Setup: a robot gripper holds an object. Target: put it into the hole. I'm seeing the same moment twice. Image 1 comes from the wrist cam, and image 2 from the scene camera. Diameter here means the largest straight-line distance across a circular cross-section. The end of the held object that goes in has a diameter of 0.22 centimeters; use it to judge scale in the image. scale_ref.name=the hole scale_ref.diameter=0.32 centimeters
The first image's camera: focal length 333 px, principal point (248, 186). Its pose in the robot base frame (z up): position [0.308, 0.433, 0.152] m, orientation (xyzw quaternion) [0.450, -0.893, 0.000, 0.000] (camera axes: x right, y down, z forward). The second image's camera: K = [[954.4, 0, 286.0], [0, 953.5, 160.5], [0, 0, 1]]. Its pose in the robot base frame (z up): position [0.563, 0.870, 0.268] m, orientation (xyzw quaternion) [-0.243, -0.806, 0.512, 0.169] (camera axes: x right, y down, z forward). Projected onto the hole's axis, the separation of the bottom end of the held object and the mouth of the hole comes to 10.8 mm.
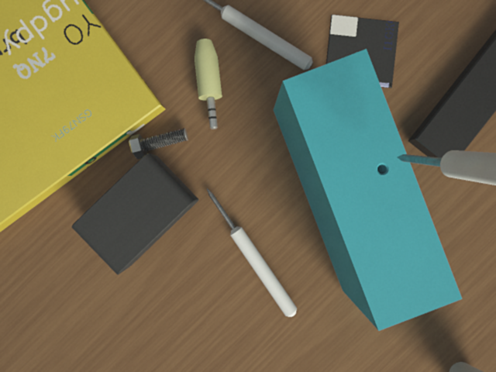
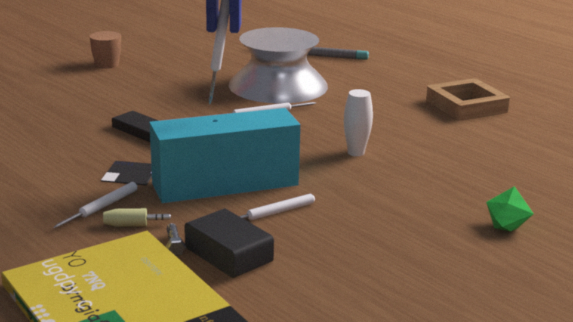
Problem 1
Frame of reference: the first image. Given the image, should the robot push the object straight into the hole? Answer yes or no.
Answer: No. Swing the object's rear end 10° toward the top of the picture and 5° toward the viewer, pivoting on its tip. Shift the object 2.9 mm toward the bottom of the picture and 0.6 mm toward the viewer. Then push it straight in.
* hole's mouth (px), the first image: (382, 169)
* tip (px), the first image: (397, 157)
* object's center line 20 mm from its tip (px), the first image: (443, 162)
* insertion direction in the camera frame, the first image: [0.00, 0.00, 1.00]
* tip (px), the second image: (209, 104)
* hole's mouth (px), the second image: (214, 120)
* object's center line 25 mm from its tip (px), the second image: (215, 65)
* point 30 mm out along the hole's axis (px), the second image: (214, 75)
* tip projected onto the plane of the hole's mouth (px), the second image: (209, 120)
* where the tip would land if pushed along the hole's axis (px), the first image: (382, 160)
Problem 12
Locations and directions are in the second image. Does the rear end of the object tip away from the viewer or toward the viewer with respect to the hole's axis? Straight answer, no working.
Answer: away
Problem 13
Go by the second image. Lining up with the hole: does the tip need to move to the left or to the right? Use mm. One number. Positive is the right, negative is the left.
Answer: +3.0
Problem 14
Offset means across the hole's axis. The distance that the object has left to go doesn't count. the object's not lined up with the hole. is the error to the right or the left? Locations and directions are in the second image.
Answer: to the left
